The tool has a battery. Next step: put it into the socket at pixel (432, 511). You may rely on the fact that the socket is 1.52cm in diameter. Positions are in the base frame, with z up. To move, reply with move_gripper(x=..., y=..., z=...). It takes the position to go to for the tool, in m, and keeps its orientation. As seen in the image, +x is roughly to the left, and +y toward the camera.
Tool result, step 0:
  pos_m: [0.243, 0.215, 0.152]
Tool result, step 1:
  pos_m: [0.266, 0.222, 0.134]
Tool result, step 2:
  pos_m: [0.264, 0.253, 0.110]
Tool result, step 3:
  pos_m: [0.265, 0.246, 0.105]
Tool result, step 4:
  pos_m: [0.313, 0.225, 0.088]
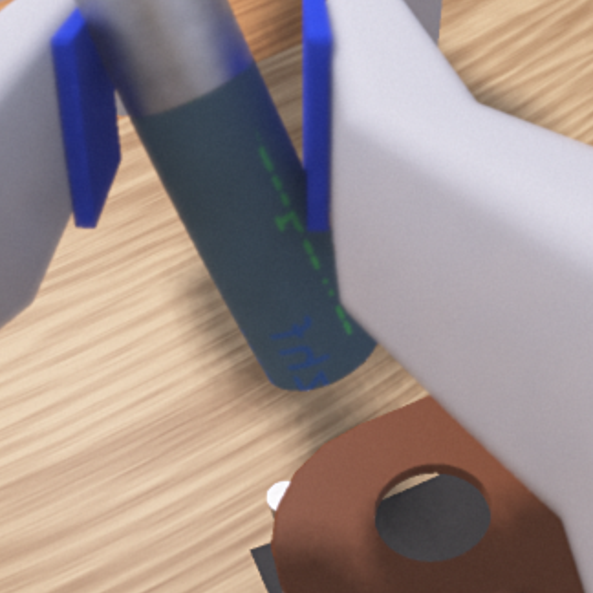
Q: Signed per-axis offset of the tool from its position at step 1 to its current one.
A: [0.047, 0.003, -0.046]
